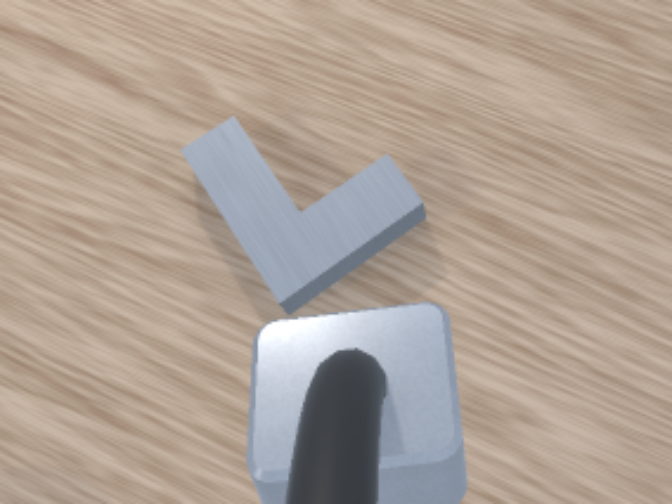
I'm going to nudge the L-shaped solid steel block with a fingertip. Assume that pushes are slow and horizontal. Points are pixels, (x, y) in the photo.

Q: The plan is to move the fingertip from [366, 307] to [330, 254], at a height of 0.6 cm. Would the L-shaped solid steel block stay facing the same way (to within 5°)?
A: Yes
